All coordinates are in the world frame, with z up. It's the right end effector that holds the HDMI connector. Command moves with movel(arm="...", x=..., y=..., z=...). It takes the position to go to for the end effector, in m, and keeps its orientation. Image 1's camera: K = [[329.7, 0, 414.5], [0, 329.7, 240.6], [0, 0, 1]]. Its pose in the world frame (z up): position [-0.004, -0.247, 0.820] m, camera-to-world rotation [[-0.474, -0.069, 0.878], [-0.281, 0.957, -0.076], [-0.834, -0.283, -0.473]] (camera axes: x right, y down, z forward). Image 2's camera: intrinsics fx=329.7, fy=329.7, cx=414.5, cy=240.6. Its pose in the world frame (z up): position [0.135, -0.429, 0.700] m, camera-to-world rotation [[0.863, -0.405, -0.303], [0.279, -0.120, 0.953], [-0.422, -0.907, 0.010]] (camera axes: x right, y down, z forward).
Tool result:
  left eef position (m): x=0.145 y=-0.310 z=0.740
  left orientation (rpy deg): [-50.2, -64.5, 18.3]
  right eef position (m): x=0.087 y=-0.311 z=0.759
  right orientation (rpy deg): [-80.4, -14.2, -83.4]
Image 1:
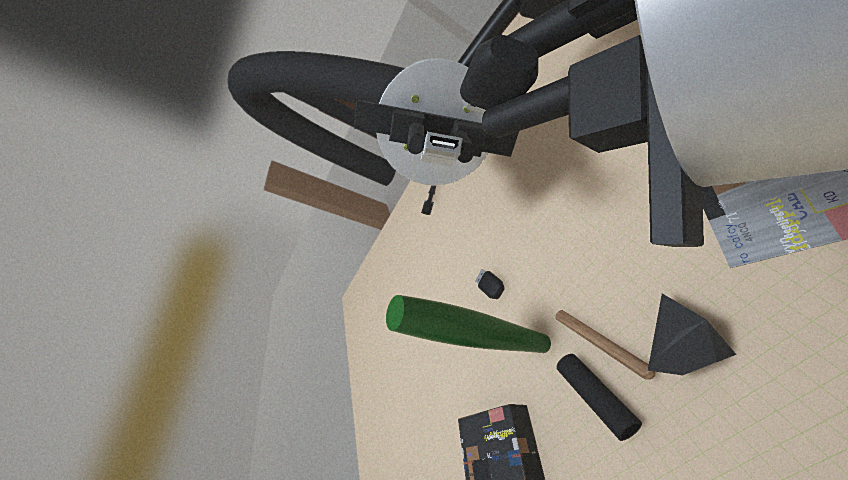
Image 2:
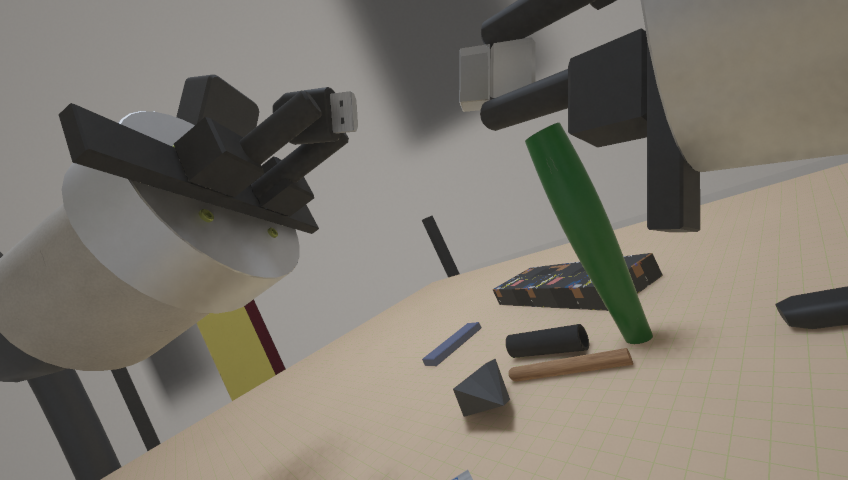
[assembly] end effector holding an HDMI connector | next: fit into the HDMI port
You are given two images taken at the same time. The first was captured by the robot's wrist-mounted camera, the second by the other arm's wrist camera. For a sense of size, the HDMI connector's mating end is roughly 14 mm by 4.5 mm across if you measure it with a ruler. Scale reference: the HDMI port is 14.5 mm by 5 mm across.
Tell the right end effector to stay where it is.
movel(arm="right", x=0.087, y=-0.311, z=0.759)
